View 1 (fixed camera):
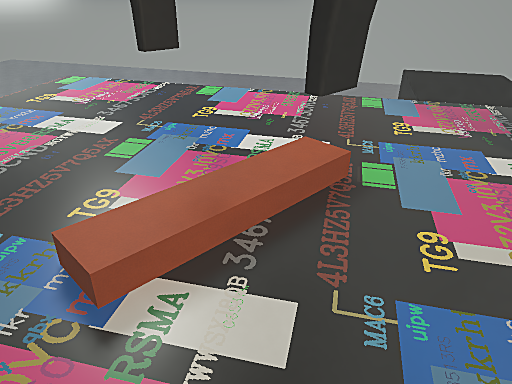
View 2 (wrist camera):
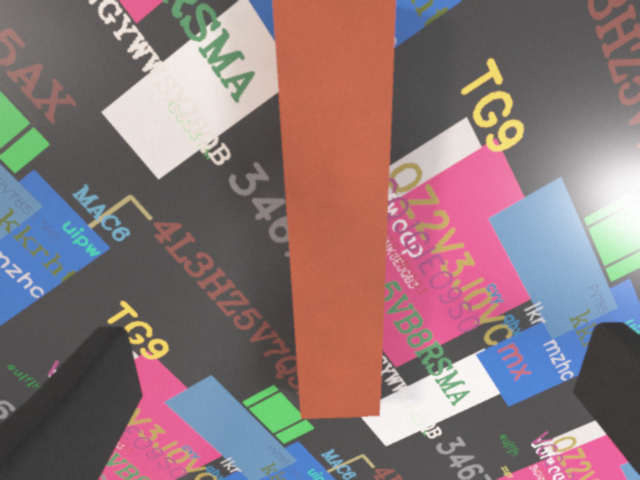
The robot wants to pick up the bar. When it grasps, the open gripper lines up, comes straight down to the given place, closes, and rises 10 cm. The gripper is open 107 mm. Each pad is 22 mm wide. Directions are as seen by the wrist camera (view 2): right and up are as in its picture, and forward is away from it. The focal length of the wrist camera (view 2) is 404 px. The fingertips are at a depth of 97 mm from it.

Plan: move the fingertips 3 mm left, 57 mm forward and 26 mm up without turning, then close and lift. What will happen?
It's held firmly, and lifts cleanly.

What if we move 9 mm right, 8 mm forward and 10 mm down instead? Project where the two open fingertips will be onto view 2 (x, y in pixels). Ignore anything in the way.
[186, 395] and [598, 391]

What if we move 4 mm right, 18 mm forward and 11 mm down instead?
[180, 382] and [557, 379]

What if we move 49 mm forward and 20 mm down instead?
[197, 378] and [494, 375]

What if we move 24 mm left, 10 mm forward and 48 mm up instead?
[62, 171] and [465, 168]

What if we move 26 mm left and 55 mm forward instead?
[133, 320] and [419, 317]

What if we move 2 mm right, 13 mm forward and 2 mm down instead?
[163, 357] and [557, 353]
